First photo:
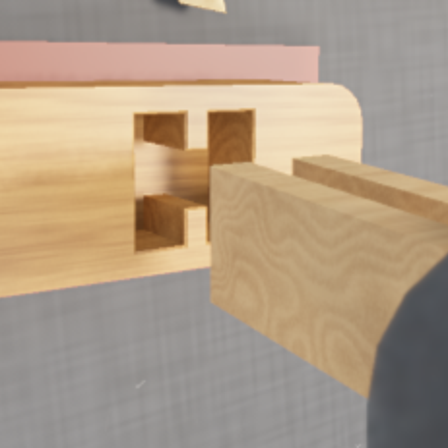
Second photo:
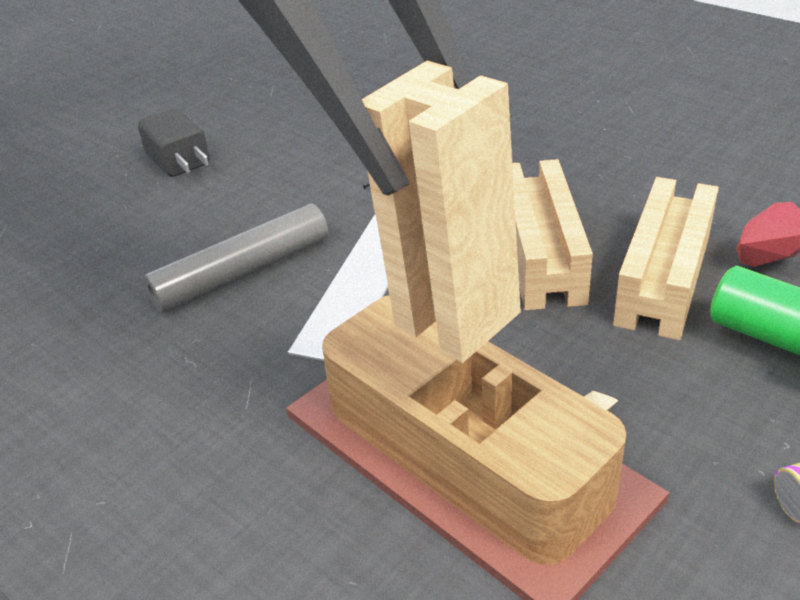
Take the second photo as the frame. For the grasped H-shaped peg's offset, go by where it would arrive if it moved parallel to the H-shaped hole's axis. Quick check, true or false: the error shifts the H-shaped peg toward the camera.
True

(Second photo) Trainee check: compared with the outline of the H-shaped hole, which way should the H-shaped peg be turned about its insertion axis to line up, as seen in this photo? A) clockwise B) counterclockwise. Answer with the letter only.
A

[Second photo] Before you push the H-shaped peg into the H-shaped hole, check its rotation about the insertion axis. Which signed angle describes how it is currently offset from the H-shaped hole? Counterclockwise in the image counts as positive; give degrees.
+2°

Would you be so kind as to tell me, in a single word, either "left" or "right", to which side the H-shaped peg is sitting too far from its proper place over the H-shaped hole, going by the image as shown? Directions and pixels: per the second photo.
left

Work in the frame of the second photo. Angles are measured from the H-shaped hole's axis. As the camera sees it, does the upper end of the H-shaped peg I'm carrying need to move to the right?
Yes

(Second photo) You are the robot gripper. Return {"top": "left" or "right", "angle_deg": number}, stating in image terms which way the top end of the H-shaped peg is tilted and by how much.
{"top": "left", "angle_deg": 4}

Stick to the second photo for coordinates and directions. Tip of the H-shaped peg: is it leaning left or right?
Right.
